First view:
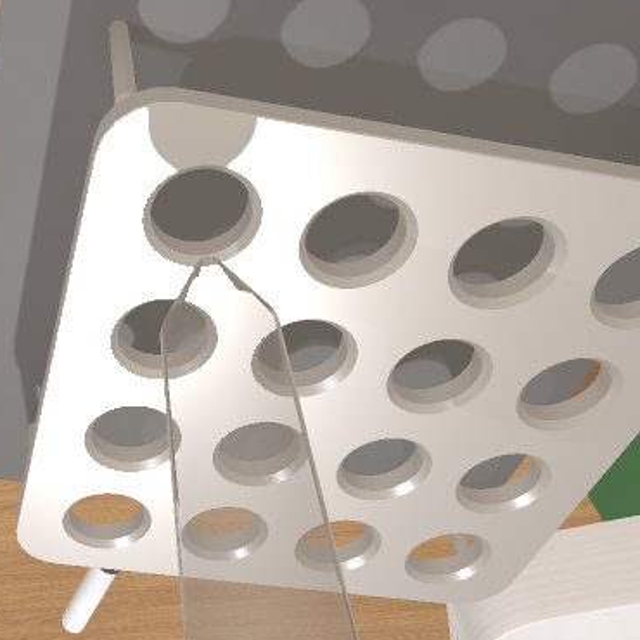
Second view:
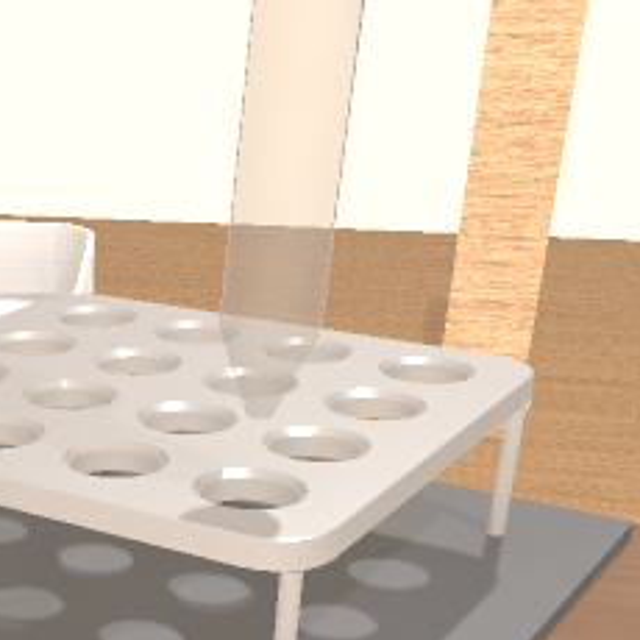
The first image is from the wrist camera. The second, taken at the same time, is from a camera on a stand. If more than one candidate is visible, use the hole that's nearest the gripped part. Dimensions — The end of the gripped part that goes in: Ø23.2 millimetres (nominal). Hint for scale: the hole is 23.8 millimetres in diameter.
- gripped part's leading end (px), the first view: (208, 267)
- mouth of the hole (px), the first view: (202, 218)
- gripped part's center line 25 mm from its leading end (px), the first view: (222, 349)
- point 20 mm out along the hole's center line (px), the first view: (213, 269)
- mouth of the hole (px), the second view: (249, 488)
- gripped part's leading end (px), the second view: (259, 415)
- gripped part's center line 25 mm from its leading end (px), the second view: (271, 310)
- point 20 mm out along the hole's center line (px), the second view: (256, 409)
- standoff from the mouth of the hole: 18.4 mm
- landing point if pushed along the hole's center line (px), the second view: (253, 487)
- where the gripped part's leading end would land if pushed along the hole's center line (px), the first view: (198, 220)
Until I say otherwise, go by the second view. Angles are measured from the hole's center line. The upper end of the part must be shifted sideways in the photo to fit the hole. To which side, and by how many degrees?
Left, 2°
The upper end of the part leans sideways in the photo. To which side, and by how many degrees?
Right, 2°
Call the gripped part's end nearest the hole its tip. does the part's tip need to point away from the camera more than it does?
yes
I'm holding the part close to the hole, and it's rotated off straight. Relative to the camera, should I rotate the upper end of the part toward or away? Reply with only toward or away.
toward
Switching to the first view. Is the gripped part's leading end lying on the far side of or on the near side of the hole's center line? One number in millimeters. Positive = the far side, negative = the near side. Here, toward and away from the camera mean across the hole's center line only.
0.4
